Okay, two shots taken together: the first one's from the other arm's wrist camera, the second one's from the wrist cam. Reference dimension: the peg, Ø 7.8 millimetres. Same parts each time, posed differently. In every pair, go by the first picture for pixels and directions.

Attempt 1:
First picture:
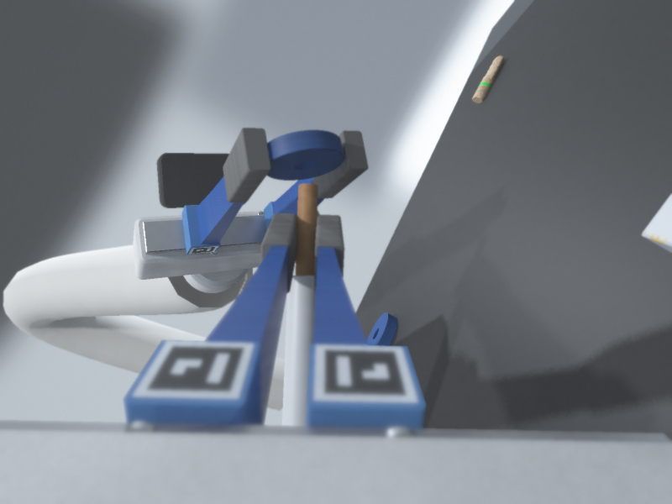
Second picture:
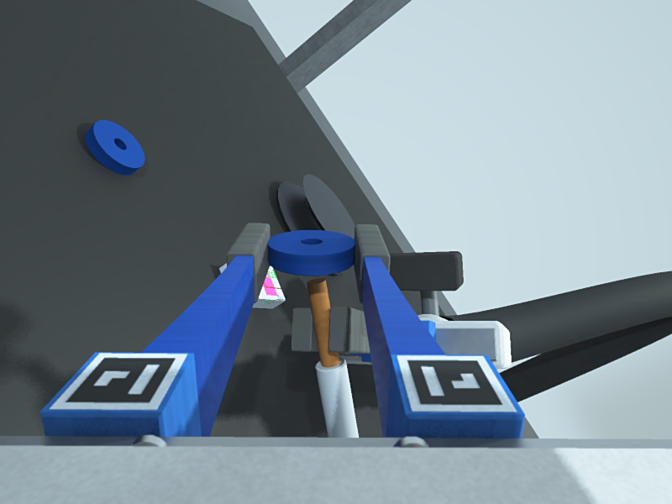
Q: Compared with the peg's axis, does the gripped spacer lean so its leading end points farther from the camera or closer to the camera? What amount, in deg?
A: 2° closer

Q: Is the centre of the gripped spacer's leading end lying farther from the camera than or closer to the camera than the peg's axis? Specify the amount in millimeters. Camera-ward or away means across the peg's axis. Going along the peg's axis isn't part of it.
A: 4.8 mm farther

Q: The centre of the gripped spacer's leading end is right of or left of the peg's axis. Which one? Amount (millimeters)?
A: 1.9 mm left

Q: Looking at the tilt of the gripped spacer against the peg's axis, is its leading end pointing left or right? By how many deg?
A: 12° right
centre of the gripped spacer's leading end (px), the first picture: [304, 166]
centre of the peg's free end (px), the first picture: [308, 186]

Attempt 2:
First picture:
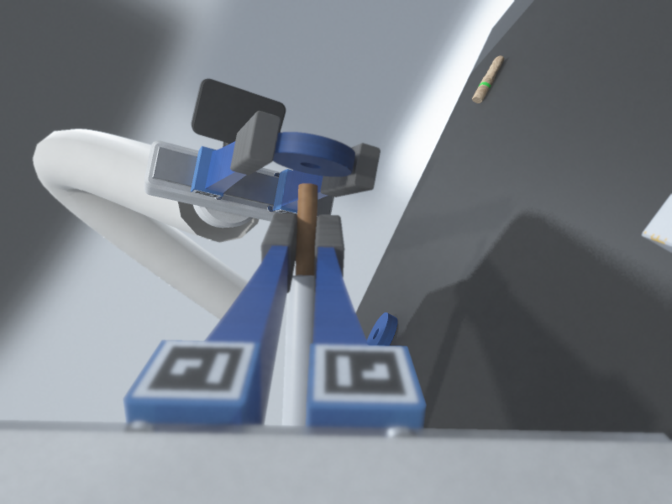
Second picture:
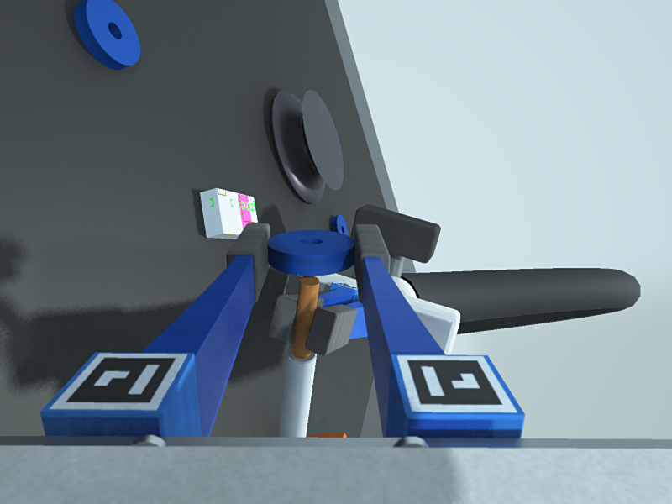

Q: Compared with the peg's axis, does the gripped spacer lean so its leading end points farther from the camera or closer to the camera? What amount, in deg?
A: 6° farther

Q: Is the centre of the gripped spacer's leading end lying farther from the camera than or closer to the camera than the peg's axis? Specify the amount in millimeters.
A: 1.3 mm closer

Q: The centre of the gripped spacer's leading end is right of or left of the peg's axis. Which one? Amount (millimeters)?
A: 0.6 mm right

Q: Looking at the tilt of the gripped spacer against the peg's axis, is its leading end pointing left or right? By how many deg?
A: 9° left
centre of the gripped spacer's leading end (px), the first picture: [310, 165]
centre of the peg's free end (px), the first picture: [308, 186]
